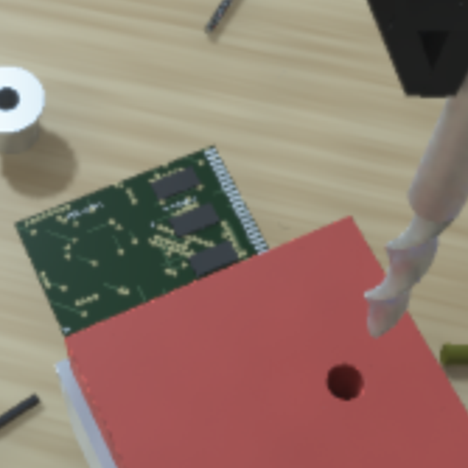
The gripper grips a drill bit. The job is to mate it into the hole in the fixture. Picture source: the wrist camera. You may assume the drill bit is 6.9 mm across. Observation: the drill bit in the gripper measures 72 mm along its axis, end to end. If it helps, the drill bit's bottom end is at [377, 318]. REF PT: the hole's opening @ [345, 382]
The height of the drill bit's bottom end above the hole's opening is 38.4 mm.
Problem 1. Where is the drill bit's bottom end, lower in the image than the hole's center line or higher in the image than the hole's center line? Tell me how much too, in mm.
lower, 1.6 mm

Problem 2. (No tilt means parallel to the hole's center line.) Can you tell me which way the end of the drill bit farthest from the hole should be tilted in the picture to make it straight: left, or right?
Right

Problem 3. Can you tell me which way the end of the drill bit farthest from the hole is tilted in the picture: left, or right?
Left

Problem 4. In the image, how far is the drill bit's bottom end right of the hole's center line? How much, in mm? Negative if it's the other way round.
-3.0

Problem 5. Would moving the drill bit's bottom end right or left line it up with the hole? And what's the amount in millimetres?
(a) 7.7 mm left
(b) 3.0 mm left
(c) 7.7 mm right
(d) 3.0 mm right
d
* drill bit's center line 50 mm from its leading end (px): [457, 154]
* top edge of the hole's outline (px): [344, 364]
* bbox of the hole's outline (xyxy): [327, 364, 364, 399]
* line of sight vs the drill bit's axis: 24°
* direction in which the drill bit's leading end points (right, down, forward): [0.07, 0.29, 0.96]
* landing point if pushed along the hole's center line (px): [331, 389]
